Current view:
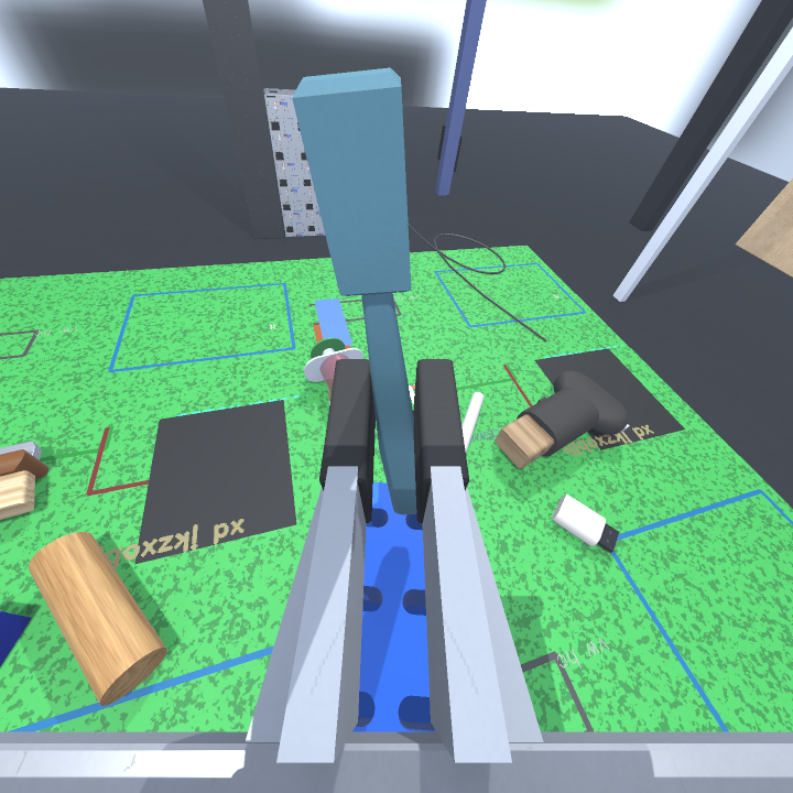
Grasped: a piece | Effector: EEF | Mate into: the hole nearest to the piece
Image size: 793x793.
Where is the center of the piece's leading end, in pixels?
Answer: (407, 510)
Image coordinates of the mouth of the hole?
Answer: (422, 520)
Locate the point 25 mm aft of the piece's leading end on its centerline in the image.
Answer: (404, 485)
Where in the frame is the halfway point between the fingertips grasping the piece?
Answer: (394, 390)
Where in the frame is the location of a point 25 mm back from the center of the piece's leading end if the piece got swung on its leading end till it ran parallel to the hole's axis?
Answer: (410, 482)
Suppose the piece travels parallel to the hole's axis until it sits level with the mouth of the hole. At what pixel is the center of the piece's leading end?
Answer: (407, 520)
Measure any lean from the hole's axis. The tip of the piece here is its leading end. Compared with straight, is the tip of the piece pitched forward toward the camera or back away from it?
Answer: The tip is pitched back away from the camera.
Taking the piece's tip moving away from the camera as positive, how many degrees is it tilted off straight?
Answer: 3.0°
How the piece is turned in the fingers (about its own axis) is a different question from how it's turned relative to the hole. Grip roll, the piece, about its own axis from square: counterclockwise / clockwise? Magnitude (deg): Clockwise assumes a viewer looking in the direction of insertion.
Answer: 0.5° counterclockwise
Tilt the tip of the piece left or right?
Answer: Left
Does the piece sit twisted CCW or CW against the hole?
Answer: It sits twisted 3.8° CCW.
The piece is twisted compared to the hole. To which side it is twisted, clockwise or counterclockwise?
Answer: Counterclockwise
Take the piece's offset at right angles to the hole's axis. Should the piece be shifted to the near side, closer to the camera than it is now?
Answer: No
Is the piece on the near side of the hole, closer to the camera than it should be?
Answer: Yes
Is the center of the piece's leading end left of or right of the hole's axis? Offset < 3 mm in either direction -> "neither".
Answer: Left
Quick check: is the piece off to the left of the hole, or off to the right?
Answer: It's off to the left.
